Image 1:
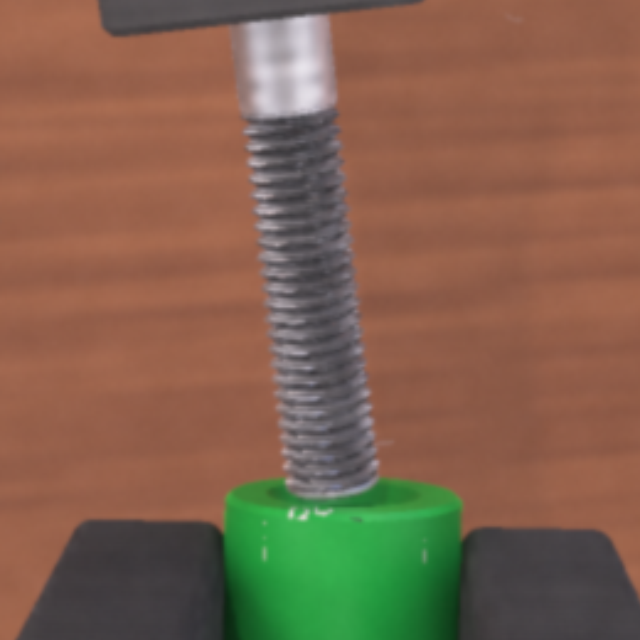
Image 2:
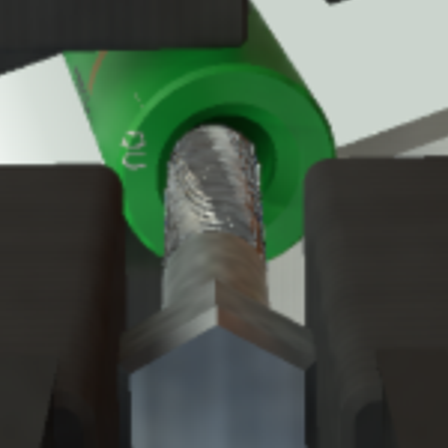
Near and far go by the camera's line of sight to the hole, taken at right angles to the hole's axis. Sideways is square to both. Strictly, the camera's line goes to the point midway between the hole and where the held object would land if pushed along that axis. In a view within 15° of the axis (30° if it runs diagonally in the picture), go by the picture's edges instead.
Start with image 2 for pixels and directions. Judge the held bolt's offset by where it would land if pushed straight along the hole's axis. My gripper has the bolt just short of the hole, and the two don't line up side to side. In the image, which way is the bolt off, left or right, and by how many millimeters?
Left, 0.8 mm

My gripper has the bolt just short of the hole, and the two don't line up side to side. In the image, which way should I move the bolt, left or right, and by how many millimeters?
Right, 0.8 mm

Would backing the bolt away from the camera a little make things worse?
No

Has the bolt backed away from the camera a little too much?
No

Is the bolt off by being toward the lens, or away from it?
Toward the lens, 1.1 mm.

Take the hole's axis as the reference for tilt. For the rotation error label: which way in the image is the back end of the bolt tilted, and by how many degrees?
Left, 6°

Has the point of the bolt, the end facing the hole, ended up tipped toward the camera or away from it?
Away from it

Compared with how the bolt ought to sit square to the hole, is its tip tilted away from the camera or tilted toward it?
Away from the camera
